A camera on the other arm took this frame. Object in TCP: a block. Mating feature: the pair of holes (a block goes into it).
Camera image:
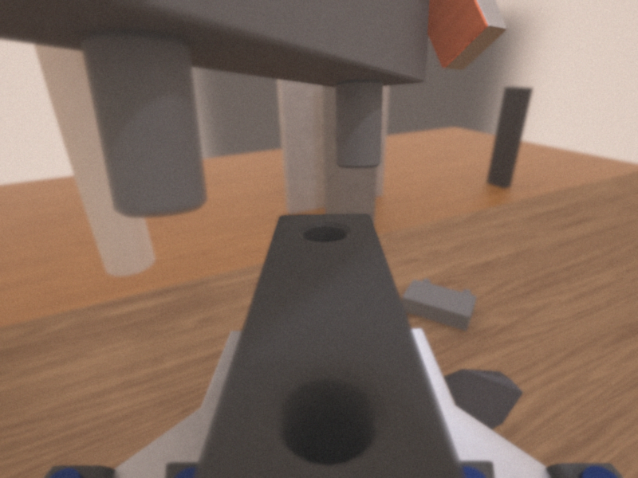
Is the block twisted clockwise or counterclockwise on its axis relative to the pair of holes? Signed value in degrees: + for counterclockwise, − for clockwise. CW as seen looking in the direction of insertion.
-33
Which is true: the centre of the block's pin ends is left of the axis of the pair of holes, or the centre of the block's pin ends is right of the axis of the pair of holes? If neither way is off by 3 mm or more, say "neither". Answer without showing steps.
left
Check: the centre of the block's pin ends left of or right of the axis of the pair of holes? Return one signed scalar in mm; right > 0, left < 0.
-4.6
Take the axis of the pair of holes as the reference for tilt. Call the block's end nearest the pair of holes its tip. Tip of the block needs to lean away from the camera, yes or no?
Yes
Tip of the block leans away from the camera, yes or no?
No
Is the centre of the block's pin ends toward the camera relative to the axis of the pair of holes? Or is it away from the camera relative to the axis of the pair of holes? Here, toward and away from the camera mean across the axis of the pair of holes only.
away
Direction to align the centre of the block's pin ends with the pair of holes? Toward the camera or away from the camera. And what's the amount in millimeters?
toward, 8.0 mm
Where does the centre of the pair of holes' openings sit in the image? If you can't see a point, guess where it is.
(325, 286)
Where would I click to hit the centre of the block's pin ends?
(291, 180)
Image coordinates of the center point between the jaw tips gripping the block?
(309, 27)
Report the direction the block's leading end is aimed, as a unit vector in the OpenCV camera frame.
[0.02, 0.95, 0.30]
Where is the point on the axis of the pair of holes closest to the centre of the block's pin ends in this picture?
(324, 194)
